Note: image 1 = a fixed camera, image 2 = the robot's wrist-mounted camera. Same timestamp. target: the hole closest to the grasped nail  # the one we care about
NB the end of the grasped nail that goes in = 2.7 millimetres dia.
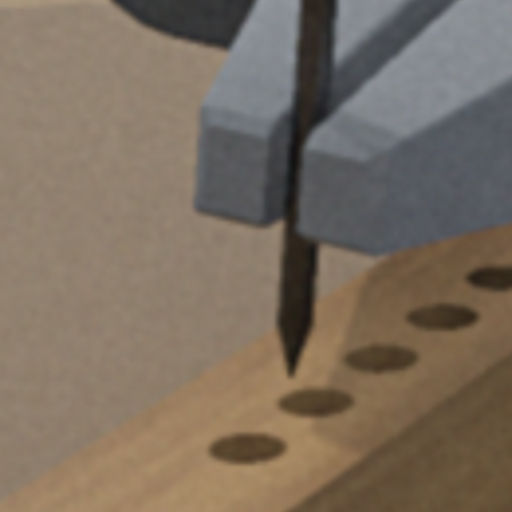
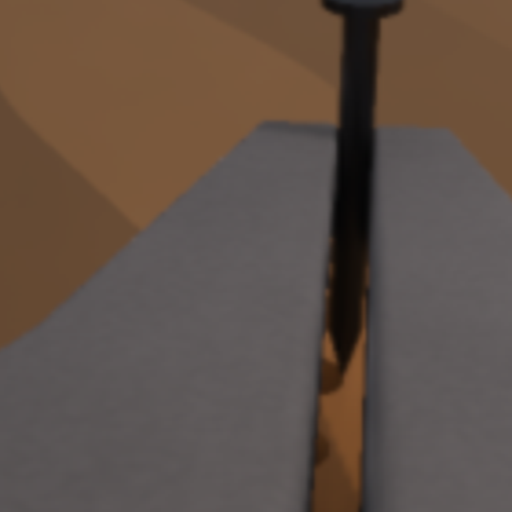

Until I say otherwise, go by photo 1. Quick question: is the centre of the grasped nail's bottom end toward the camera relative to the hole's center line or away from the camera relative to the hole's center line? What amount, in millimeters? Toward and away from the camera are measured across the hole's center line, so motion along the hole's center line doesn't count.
Away, 2.1 mm
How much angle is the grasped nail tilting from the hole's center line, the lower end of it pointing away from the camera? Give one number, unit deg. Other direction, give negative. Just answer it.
3
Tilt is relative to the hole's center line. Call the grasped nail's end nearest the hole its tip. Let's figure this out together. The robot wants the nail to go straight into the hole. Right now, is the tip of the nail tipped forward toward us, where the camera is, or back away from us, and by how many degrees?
Back away from us, 3 degrees.
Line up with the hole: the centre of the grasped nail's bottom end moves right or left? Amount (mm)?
Right, 1.7 mm
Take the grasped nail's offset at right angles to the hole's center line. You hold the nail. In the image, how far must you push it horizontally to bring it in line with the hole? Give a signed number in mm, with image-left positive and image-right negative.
-1.7 mm
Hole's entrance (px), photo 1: (316, 402)
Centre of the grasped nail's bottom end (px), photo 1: (291, 376)
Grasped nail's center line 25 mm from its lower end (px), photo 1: (316, 41)
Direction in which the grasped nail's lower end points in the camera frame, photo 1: [-0.10, 0.94, 0.33]
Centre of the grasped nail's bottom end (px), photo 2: (342, 374)
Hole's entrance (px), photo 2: (309, 374)
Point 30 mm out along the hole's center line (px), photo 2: (370, 14)
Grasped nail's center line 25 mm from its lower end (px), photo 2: (358, 71)
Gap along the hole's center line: 1.1 mm
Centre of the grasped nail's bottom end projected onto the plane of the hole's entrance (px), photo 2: (340, 387)
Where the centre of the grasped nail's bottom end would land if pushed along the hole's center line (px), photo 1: (291, 391)
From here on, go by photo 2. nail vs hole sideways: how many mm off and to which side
2.5 mm, right
